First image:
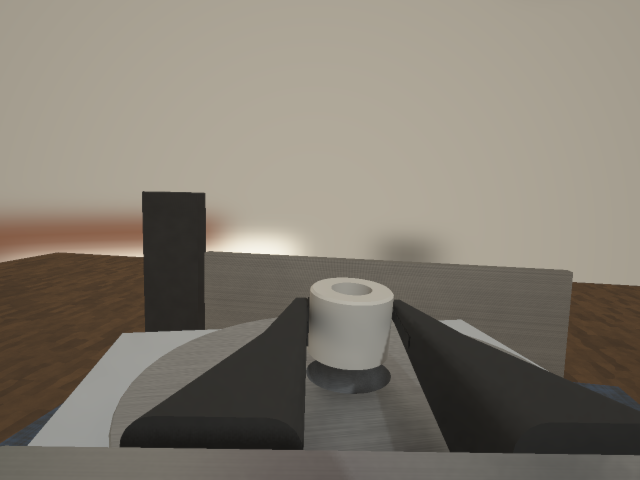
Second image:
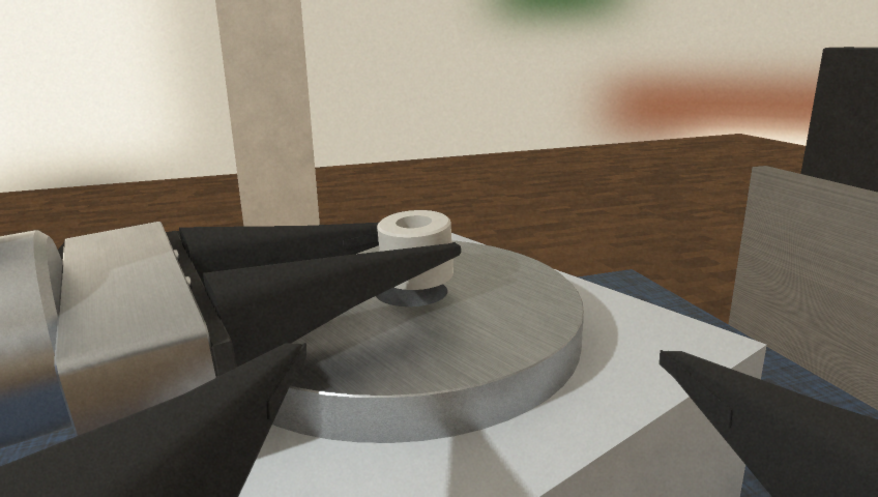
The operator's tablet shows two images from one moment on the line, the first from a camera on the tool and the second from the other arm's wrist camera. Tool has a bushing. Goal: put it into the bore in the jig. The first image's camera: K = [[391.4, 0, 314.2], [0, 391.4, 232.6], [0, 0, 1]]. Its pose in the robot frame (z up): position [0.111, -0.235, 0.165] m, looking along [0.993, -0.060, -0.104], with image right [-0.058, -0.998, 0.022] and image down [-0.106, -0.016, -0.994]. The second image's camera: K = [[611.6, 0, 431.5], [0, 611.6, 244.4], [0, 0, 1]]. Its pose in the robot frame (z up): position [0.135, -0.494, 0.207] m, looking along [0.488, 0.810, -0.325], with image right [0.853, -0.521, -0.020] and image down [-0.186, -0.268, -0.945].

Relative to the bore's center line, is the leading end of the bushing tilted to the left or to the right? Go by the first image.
left
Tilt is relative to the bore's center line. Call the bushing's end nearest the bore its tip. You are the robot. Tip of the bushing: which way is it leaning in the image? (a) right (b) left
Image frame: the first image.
b
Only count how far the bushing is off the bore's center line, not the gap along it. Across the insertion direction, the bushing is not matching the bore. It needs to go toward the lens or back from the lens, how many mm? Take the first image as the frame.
Toward the lens, 4 mm.
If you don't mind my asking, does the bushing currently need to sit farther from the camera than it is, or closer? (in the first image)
closer
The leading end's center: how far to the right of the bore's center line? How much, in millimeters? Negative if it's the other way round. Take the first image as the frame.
-1
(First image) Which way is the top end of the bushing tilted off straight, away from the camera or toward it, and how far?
Toward the camera, 3 degrees
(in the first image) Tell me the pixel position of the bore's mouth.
(348, 372)
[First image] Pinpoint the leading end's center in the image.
(347, 349)
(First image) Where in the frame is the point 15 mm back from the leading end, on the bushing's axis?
(349, 315)
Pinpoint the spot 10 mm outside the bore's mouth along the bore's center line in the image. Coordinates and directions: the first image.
(348, 348)
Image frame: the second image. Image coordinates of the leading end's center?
(417, 273)
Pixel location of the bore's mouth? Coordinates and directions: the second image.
(411, 291)
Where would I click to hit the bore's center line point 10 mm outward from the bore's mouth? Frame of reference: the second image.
(410, 271)
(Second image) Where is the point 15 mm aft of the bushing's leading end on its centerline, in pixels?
(415, 244)
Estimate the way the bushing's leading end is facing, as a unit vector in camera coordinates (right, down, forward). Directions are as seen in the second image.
[0.06, 0.92, 0.38]
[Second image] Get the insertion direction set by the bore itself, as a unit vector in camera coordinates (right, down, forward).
[0.02, 0.95, 0.33]
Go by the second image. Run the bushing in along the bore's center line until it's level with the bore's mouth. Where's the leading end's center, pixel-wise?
(418, 289)
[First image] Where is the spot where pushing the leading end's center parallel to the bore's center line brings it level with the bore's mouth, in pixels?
(346, 368)
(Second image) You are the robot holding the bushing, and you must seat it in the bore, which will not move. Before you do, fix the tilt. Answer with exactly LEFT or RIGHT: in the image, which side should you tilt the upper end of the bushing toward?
RIGHT
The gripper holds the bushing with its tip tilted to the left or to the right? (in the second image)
The tip is tilted to the right.
